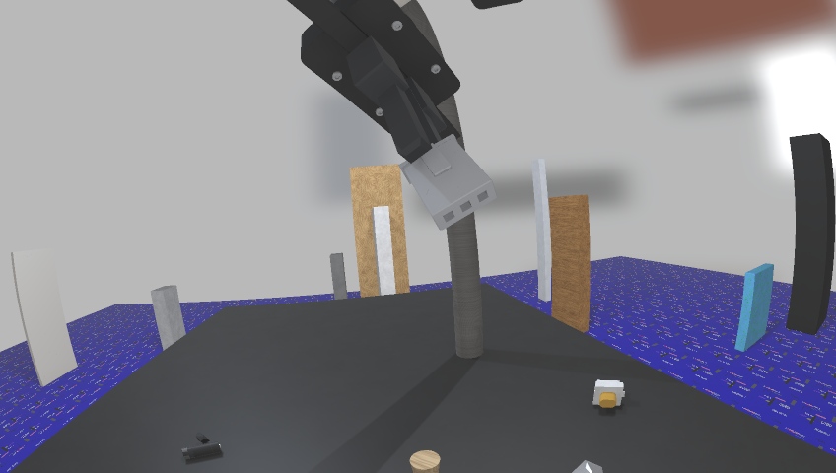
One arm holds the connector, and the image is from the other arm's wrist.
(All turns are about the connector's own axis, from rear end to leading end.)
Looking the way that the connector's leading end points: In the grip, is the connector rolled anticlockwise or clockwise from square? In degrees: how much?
Anticlockwise, 16°
